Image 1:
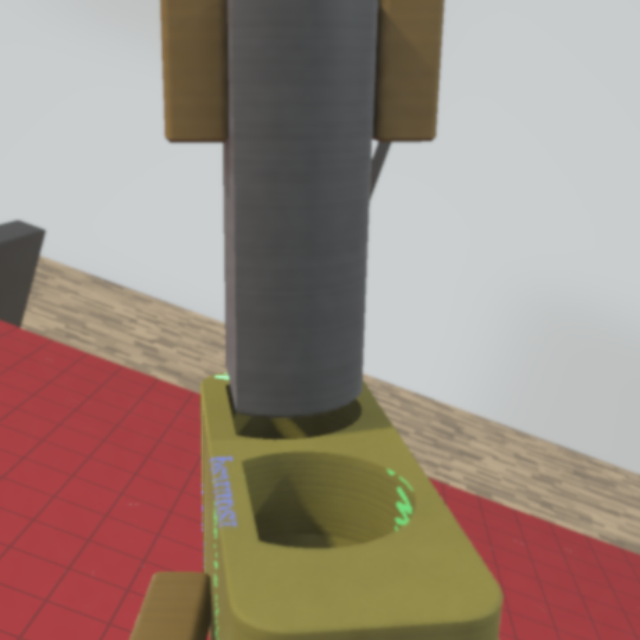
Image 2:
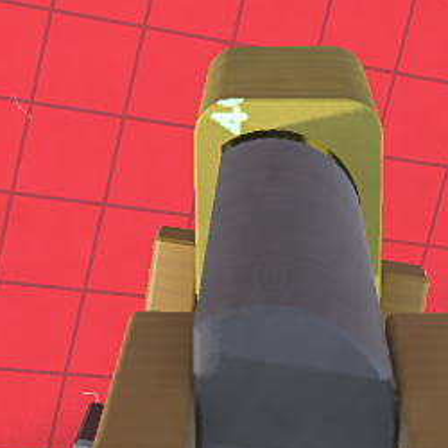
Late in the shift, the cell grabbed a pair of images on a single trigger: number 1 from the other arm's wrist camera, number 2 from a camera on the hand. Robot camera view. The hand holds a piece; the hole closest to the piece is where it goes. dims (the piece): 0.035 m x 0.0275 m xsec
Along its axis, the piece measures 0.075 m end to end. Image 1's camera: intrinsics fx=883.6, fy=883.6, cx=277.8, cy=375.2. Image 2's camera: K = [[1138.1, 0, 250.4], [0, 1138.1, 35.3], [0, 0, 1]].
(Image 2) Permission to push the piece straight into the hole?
Yes. It's lined up and straight, so push it straight in.
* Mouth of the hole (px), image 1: (278, 406)
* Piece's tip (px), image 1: (278, 388)
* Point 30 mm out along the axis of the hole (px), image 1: (279, 266)
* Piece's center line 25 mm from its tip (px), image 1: (279, 270)
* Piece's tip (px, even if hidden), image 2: (272, 221)
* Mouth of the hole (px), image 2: (272, 213)
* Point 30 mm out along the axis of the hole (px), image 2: (272, 275)
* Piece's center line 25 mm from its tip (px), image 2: (271, 273)
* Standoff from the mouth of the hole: 4.1 mm
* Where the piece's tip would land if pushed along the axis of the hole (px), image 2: (272, 214)
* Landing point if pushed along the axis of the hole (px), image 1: (278, 406)
